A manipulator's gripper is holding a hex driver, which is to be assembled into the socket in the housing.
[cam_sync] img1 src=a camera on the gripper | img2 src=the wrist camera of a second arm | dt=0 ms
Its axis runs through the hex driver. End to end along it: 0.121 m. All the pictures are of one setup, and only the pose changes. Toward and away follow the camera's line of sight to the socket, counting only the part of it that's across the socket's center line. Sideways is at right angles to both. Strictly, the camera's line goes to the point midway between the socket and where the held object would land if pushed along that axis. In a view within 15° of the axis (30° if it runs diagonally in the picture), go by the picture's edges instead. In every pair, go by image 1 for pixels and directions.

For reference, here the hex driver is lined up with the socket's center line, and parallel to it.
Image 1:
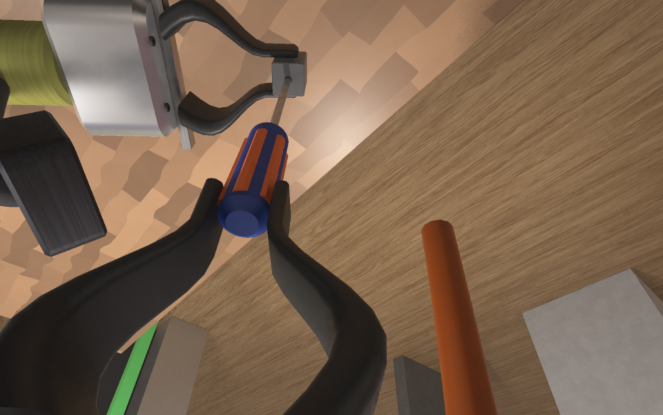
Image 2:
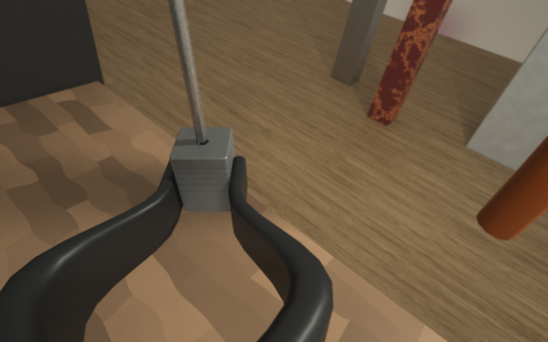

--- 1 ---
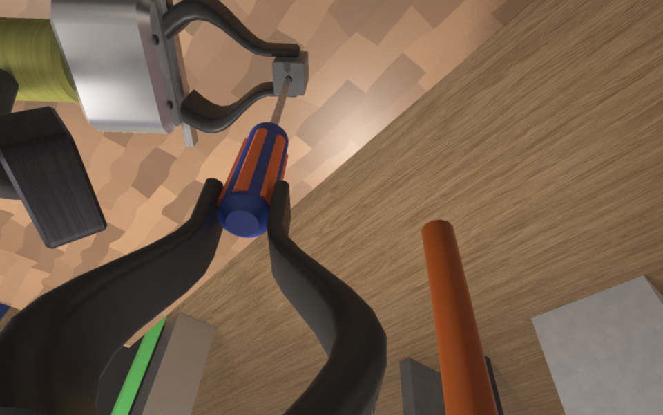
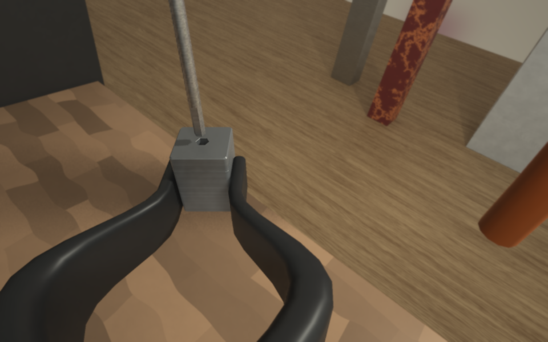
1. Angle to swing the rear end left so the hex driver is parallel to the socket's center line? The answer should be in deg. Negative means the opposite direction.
+2
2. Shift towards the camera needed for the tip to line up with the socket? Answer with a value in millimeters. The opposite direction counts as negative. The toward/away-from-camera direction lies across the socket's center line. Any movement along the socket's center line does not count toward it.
0
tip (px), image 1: (287,80)
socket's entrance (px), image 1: (288,79)
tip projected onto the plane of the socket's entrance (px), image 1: (288,78)
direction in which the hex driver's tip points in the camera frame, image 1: [0.01, -0.58, 0.81]
